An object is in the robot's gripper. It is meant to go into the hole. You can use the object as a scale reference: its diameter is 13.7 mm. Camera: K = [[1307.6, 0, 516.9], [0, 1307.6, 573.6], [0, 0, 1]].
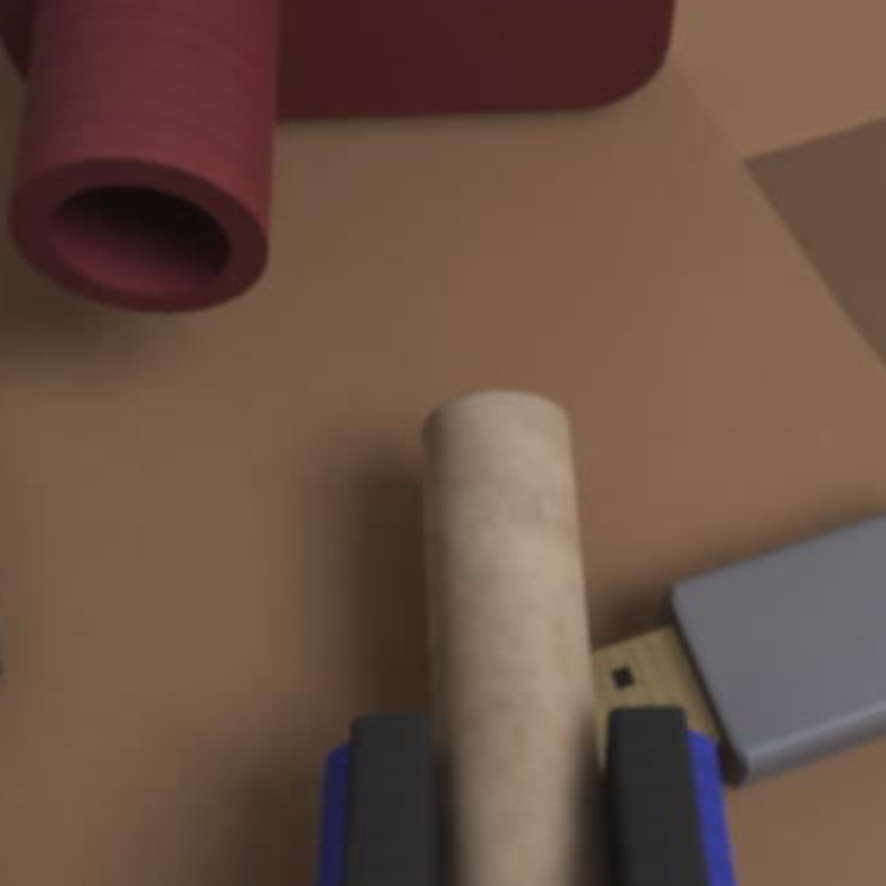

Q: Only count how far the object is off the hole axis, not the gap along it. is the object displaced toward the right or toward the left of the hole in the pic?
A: toward the right
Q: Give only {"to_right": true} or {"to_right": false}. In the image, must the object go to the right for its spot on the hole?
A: {"to_right": false}
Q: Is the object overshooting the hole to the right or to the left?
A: right
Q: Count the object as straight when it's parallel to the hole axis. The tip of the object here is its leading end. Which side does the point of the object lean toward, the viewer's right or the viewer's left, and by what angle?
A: The viewer's left, 2°
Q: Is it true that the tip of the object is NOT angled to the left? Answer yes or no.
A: no
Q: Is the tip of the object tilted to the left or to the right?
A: The tip is tilted to the left.
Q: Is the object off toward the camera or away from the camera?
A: away from the camera
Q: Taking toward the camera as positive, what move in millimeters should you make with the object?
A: 10 mm
